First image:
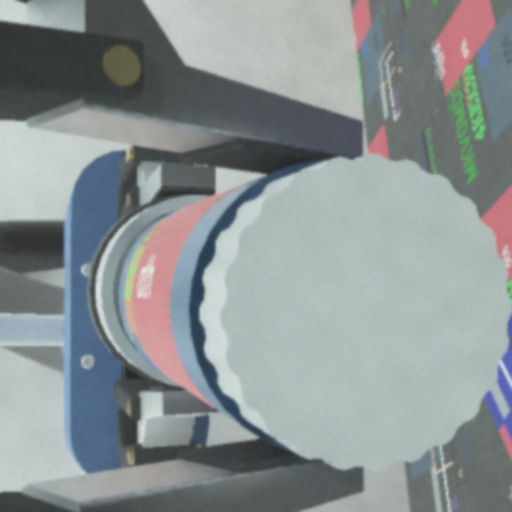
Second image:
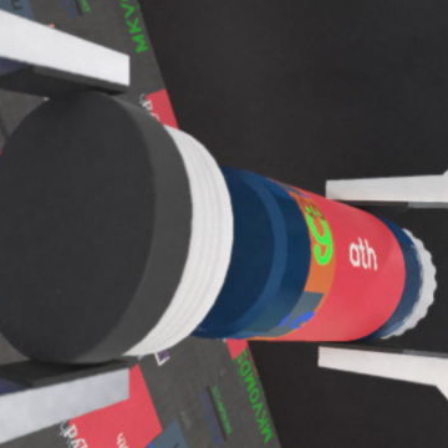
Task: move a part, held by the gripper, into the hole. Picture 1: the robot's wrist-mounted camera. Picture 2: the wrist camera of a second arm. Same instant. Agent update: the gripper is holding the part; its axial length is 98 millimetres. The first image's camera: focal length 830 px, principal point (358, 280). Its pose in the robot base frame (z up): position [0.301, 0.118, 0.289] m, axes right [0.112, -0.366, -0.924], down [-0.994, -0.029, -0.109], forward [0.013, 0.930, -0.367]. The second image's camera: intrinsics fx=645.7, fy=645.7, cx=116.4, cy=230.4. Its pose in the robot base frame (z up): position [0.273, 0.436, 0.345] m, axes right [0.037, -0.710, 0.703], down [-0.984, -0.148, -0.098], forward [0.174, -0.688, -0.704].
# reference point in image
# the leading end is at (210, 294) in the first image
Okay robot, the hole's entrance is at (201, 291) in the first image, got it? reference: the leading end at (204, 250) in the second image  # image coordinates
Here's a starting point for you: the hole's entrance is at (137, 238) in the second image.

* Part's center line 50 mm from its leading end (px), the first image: (270, 301)
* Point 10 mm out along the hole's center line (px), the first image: (209, 292)
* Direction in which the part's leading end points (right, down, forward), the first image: [-0.38, -0.01, 0.92]
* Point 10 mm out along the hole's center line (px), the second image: (166, 243)
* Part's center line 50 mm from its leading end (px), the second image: (307, 268)
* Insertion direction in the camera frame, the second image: [-0.70, -0.13, -0.70]
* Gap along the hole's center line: 21.5 mm
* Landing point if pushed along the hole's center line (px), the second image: (144, 239)
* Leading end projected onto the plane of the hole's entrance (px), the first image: (192, 292)
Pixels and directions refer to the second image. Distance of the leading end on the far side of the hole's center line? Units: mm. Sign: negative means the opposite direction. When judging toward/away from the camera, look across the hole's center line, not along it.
-2.3
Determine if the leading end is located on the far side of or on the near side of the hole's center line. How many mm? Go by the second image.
Near side, 2.3 mm
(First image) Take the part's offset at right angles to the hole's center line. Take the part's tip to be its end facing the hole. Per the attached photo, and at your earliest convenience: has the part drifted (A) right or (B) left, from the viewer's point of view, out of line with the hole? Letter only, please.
B
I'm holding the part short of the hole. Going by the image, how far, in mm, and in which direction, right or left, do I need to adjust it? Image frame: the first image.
2.3 mm, right
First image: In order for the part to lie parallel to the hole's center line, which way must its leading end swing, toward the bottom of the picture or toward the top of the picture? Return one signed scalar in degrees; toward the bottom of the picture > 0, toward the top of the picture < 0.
0
